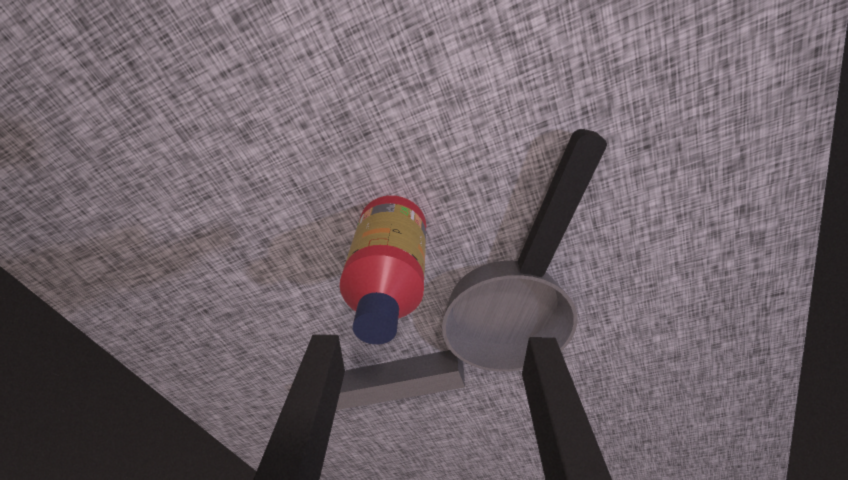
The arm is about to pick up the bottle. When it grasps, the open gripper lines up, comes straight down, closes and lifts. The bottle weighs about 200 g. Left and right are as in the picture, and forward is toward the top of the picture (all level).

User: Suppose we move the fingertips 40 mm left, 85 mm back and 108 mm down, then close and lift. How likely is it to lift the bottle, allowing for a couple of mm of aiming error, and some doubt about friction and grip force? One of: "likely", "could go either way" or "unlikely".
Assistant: likely
